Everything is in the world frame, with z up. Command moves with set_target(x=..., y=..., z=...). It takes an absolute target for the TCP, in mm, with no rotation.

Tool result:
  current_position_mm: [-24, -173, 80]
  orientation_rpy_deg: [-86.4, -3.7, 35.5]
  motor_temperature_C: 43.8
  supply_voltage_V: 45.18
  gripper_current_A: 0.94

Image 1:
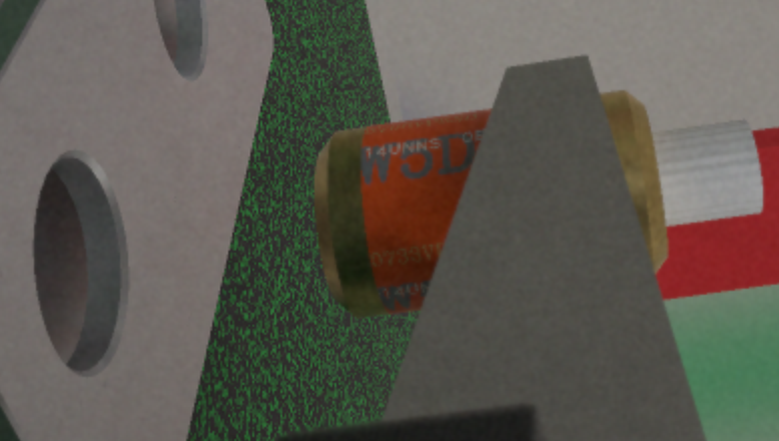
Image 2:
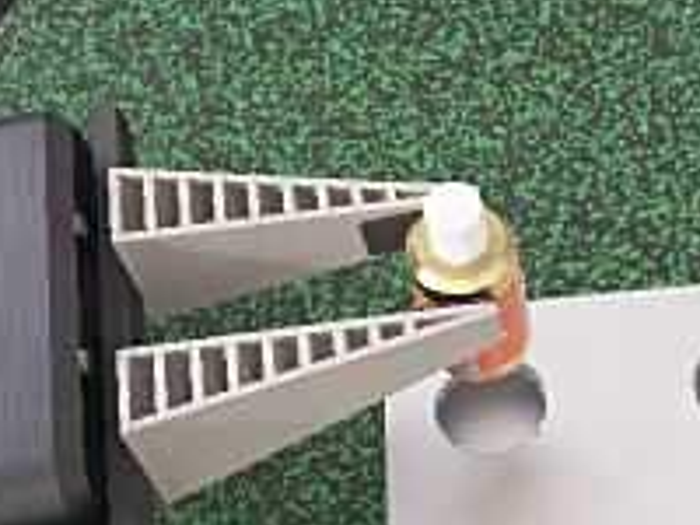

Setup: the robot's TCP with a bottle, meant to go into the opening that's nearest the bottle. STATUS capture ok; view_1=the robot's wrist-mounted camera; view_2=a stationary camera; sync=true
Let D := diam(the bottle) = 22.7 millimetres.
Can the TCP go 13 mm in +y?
set_target(x=-24, y=-160, z=80)
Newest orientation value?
[-86.4, -3.7, 35.5]
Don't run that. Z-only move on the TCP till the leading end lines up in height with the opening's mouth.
set_target(x=-24, y=-173, z=50)
